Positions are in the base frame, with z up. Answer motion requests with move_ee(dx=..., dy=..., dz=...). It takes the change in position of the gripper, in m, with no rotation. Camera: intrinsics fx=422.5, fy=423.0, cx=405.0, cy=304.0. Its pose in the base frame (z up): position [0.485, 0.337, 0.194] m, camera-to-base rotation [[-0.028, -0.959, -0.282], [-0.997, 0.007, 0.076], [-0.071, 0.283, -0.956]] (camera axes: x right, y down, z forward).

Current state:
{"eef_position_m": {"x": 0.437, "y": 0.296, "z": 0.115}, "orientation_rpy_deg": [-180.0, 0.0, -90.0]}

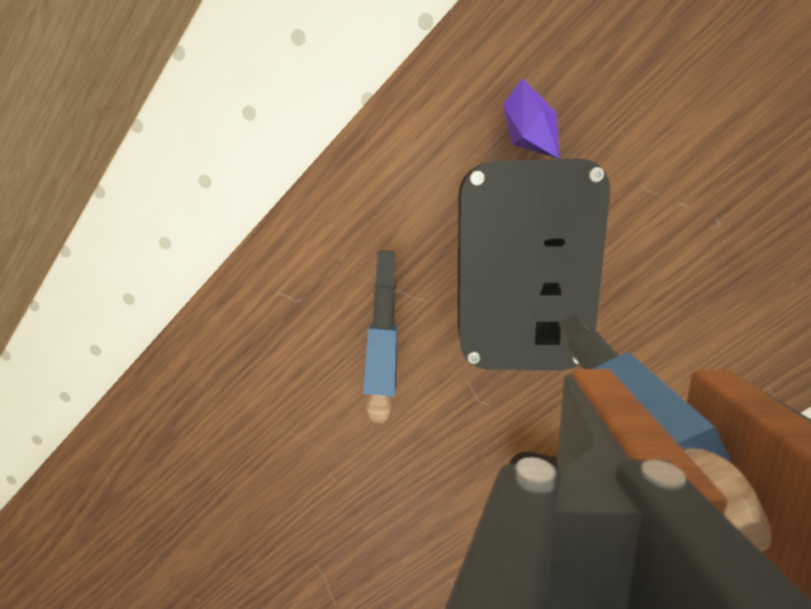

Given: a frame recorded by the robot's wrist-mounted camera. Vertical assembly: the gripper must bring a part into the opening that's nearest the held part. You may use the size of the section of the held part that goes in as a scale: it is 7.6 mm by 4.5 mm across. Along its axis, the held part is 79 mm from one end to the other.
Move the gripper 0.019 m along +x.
move_ee(dx=0.019, dy=0.000, dz=0.000)
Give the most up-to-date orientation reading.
[-180.0, 0.0, -90.0]
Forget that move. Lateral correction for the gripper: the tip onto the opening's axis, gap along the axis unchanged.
move_ee(dx=0.004, dy=-0.001, dz=0.000)
